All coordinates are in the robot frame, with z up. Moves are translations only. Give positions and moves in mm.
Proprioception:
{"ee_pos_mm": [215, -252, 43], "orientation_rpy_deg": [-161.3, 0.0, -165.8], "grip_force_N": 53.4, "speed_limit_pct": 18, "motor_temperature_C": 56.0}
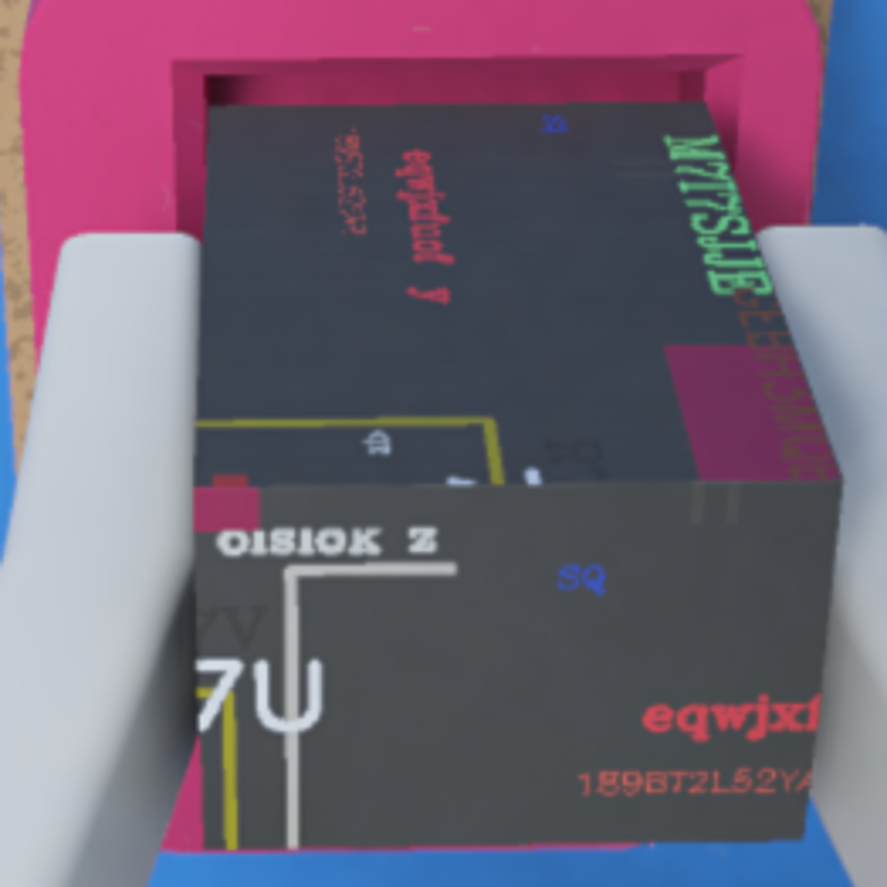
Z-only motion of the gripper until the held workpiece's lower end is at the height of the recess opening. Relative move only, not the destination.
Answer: [0, 0, -2]
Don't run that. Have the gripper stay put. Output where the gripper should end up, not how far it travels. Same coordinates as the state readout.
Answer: [215, -252, 43]
